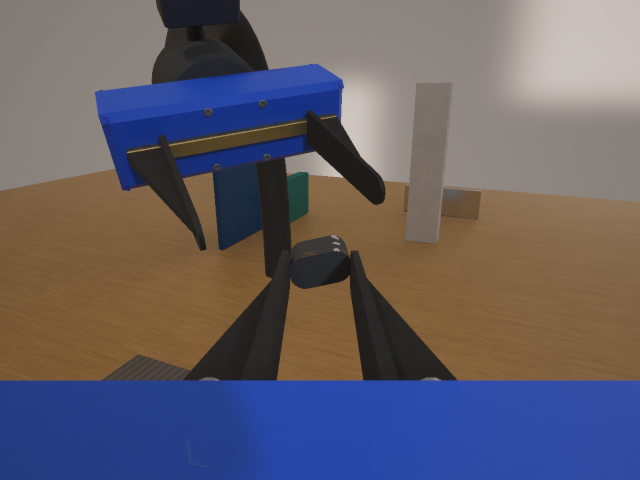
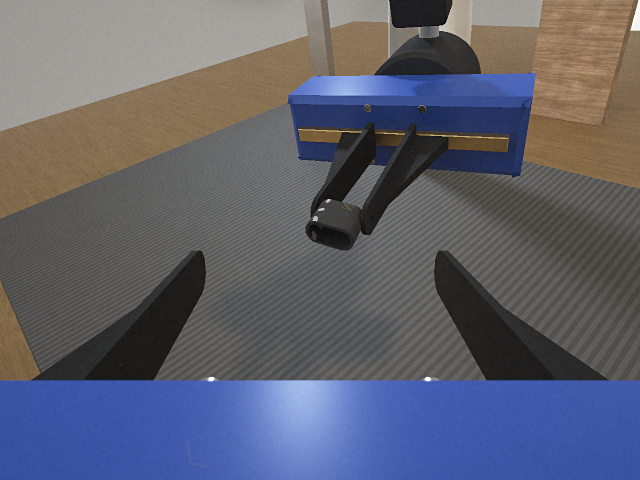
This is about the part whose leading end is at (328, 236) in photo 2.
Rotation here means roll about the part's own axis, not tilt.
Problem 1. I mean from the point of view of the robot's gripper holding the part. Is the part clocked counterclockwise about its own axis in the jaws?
yes

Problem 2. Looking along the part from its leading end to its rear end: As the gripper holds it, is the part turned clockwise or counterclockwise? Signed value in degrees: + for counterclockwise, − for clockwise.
-12

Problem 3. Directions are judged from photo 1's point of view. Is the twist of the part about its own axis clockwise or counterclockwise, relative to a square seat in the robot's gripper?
counterclockwise
